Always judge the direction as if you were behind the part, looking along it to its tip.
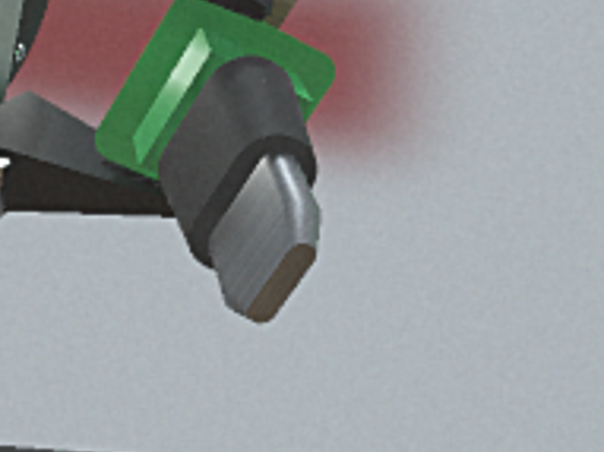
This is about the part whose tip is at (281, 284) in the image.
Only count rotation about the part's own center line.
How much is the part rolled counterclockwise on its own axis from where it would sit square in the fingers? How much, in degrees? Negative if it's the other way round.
17
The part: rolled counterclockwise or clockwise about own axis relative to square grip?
counterclockwise
